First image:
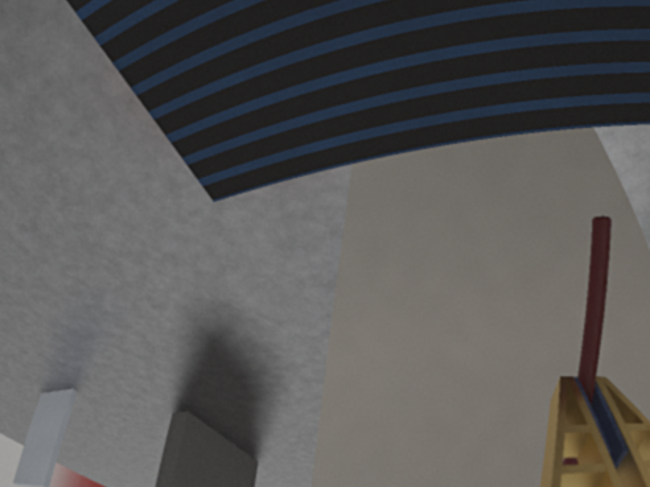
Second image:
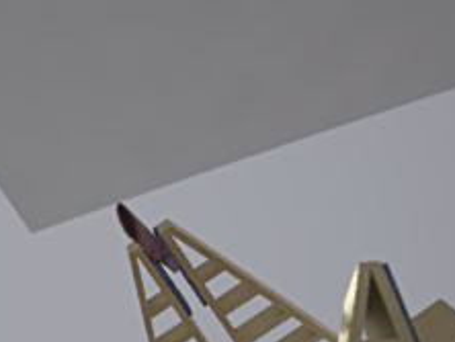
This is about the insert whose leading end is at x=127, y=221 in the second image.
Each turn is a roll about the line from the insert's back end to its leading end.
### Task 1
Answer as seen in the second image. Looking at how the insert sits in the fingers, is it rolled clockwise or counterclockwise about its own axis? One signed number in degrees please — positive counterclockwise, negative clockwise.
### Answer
-7
